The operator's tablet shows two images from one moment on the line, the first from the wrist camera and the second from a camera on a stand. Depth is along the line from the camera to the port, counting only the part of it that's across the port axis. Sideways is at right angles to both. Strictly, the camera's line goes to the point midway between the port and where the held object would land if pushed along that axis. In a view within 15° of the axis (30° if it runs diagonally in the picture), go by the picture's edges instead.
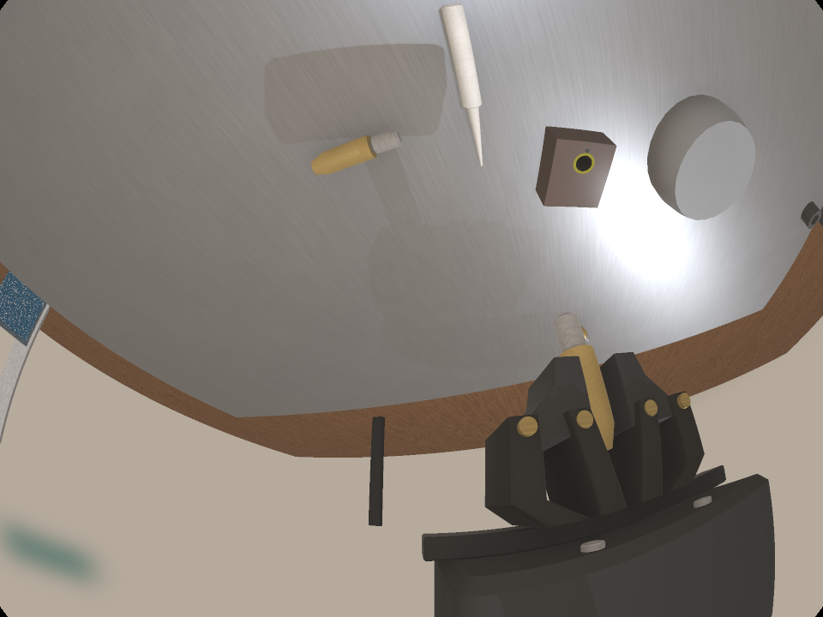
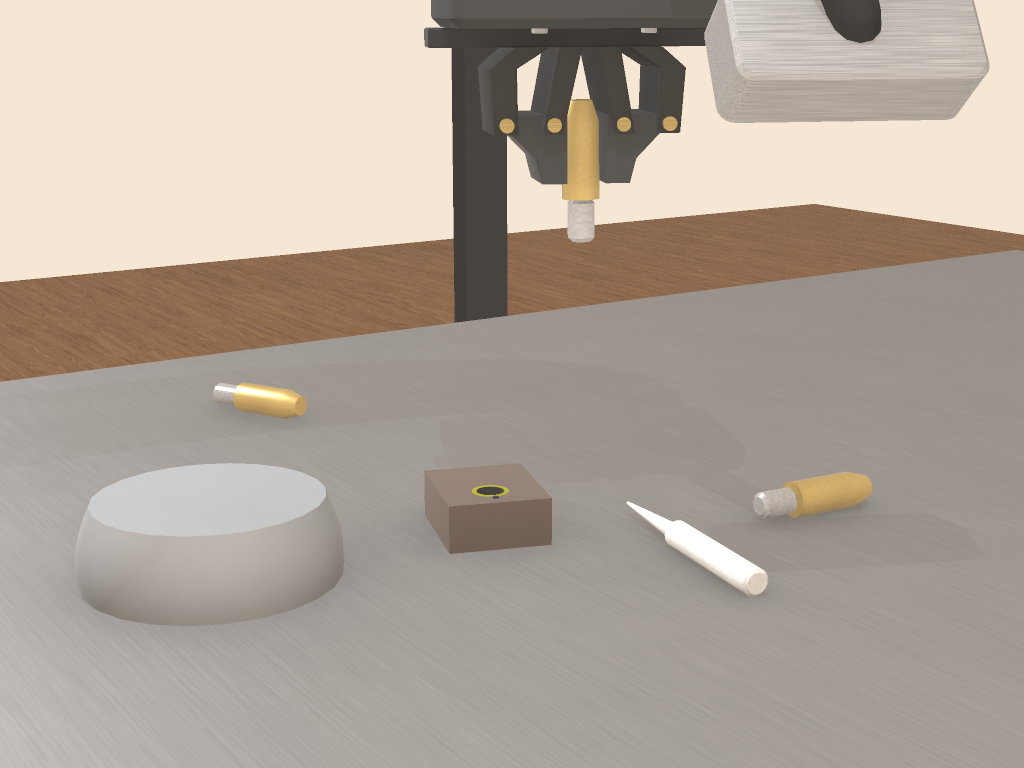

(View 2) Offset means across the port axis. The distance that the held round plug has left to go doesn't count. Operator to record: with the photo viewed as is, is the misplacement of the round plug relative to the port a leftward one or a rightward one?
Rightward

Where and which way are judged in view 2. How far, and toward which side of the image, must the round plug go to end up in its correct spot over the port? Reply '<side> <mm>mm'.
left 29.6mm

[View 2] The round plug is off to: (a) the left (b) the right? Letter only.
b

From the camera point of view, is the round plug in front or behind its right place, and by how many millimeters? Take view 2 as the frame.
Behind, 24.5 mm
